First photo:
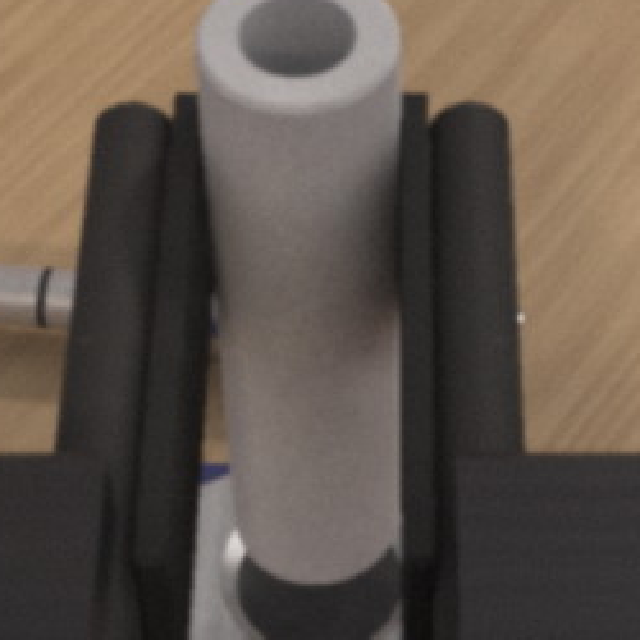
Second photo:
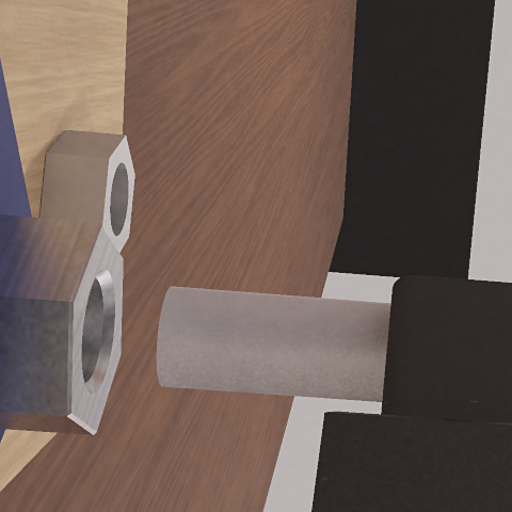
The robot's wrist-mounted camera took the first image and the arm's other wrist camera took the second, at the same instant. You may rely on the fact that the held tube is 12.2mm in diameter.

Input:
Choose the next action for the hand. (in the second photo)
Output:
It's lined up and straight, so slide it straight in.
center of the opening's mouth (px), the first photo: [318, 572]
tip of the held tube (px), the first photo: [316, 512]
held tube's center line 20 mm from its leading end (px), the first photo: [309, 346]
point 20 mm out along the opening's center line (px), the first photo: [312, 417]
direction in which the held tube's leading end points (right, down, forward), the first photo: [0.00, 0.71, 0.70]
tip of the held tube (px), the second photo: [167, 336]
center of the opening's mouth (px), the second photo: [99, 331]
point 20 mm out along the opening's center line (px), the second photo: [266, 343]
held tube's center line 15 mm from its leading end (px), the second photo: [292, 345]
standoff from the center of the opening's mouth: 8 mm
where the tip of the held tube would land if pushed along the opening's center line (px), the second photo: [99, 331]
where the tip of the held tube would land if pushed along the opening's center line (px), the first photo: [319, 572]
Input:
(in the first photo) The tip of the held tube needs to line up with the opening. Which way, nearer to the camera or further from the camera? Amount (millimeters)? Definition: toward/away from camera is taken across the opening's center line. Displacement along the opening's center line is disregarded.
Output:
0 mm
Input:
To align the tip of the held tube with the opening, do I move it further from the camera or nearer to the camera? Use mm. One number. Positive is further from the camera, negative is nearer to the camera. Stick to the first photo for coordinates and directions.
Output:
0
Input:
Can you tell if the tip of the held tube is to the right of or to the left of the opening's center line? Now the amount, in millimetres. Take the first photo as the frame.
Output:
0 mm
